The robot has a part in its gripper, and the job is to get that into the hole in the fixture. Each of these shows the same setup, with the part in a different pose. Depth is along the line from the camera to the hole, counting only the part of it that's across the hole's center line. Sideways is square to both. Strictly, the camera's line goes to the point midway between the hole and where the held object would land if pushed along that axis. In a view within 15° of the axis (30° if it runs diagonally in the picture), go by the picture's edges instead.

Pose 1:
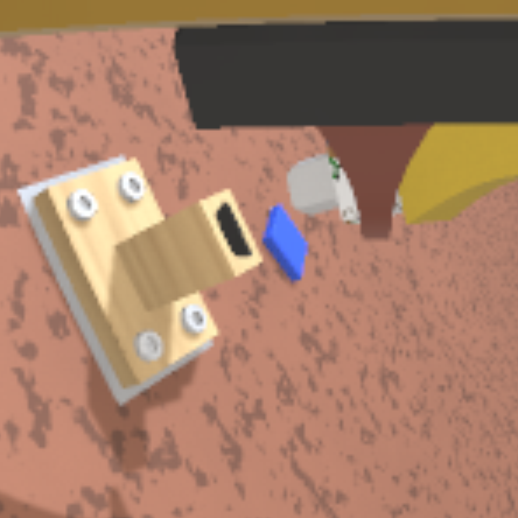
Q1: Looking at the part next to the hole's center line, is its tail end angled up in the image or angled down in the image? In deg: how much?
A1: down, 6°

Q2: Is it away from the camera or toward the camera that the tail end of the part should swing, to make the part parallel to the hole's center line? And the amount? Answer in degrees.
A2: 0°

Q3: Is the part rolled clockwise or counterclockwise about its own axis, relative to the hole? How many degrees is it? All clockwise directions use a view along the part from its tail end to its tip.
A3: clockwise, 15°

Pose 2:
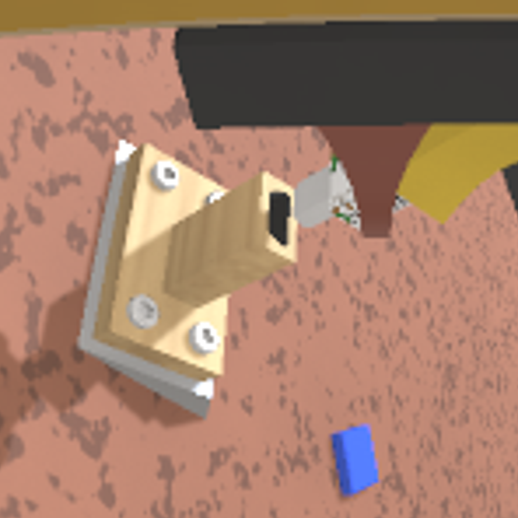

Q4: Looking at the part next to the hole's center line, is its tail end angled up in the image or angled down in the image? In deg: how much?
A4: 0°

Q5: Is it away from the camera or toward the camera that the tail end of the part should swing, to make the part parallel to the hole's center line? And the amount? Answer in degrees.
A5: 0°

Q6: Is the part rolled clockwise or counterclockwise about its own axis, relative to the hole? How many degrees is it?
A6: 0°

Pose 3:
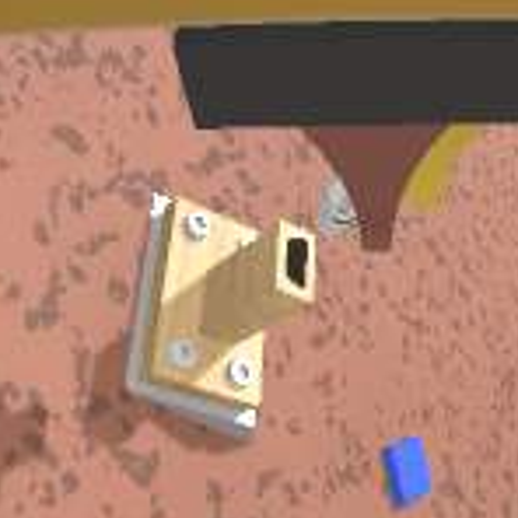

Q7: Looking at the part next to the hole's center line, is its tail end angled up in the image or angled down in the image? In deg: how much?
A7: up, 10°

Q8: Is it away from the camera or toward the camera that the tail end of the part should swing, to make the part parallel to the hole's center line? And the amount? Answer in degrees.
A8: away, 11°

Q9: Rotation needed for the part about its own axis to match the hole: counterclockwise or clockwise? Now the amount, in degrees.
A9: 0°

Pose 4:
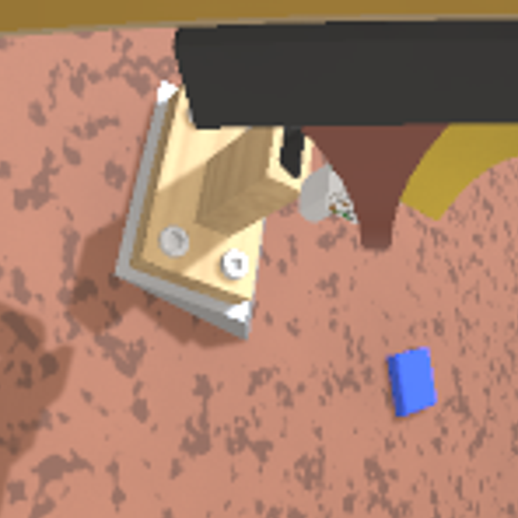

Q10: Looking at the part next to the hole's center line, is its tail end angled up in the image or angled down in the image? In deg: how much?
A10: 0°

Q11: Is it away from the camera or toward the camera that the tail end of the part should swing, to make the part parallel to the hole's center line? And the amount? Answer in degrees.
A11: toward, 4°

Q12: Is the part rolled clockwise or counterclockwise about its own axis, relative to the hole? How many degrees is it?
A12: clockwise, 1°

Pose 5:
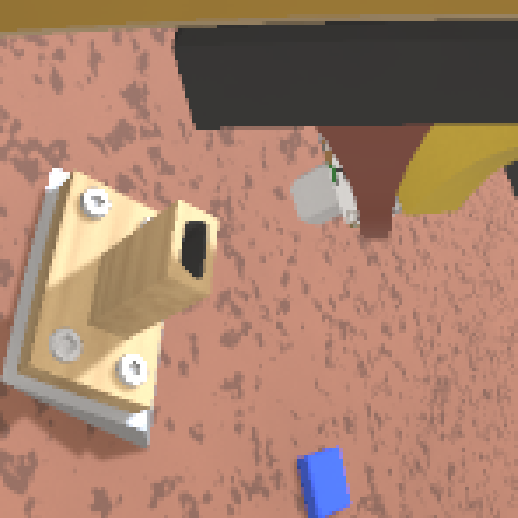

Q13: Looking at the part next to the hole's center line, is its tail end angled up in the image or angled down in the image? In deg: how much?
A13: down, 3°

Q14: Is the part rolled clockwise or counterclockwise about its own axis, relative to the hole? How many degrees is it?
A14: counterclockwise, 28°

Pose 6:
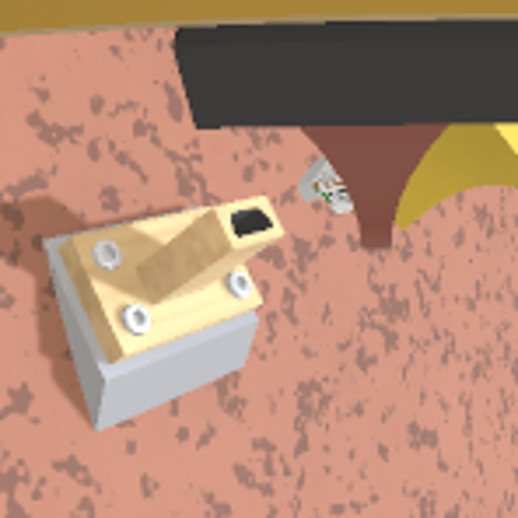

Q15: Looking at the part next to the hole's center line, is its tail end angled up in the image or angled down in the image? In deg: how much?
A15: down, 10°

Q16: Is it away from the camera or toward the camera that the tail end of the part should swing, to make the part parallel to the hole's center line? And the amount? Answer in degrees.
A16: away, 18°

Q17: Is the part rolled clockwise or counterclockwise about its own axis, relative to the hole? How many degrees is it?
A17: counterclockwise, 32°
